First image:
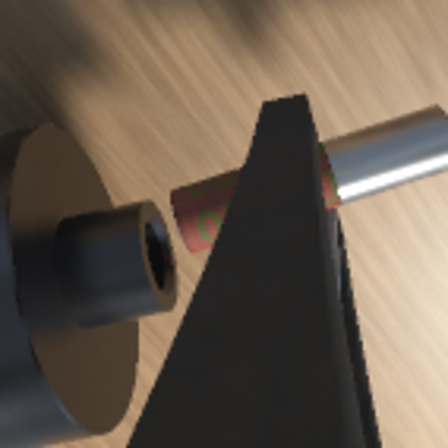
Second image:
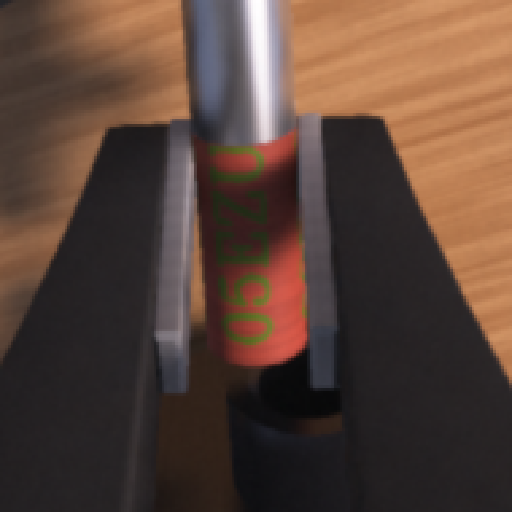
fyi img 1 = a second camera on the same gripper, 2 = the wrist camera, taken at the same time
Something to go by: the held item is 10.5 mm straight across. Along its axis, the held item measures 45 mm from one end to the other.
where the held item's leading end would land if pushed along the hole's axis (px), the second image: (259, 379)
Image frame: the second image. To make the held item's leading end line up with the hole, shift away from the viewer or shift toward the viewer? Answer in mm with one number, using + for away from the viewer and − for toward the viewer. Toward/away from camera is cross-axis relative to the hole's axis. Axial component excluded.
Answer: 0
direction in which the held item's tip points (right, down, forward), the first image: [-0.95, 0.31, -0.03]
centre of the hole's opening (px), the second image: (309, 376)
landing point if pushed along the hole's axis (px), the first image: (148, 229)
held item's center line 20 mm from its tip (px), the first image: (302, 182)
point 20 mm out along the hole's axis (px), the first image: (281, 228)
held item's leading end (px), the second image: (257, 342)
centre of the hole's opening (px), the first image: (159, 254)
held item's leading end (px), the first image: (180, 222)
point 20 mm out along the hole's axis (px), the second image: (304, 223)
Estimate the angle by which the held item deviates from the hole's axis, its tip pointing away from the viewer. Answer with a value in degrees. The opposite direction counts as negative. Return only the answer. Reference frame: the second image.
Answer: -8.9
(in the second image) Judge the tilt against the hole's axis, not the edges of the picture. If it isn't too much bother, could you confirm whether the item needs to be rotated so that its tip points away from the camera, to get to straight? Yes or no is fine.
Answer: Yes
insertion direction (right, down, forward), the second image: [0.05, 0.85, 0.53]
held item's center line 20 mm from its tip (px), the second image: (246, 168)
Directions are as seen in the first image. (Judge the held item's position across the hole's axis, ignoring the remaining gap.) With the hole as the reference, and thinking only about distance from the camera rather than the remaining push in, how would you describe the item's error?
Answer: Closer to the camera than the target
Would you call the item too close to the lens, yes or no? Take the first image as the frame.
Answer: Yes
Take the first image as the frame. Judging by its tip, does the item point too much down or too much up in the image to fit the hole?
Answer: down
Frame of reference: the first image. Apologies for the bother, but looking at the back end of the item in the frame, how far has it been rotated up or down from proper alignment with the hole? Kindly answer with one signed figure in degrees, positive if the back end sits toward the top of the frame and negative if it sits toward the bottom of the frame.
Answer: +5.6°
